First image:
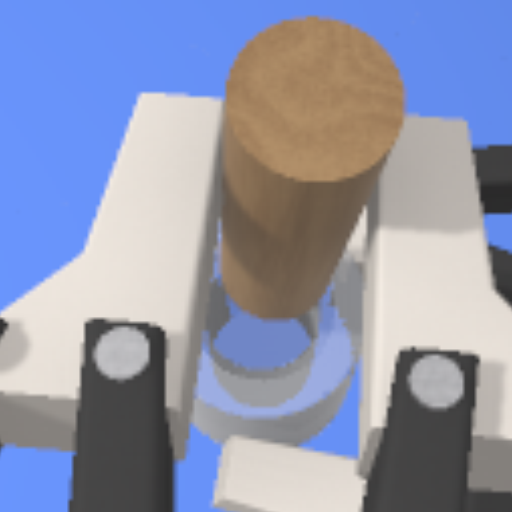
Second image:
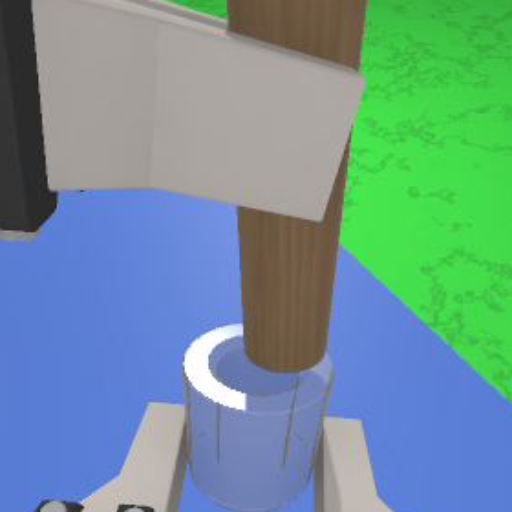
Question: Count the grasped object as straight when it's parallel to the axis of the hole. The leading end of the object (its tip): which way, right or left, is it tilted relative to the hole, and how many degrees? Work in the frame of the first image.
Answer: Left, 3°

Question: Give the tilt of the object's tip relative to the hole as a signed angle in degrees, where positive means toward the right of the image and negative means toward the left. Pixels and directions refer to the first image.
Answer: -3°

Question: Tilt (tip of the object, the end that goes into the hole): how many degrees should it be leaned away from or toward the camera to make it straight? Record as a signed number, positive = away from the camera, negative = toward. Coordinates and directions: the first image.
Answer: -5°

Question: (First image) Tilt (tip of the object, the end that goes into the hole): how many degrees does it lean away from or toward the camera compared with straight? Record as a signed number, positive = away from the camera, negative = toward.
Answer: 5°

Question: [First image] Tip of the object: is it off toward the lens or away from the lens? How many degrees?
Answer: Away from the lens, 5°

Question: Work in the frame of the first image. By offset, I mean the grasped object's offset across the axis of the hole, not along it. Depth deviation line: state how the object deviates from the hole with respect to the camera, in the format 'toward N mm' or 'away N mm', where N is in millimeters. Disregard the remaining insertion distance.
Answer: away 4.6 mm

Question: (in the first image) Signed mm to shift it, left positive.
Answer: 1.8 mm

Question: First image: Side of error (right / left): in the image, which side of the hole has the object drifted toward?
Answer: Right

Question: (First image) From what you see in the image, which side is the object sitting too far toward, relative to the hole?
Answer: The right
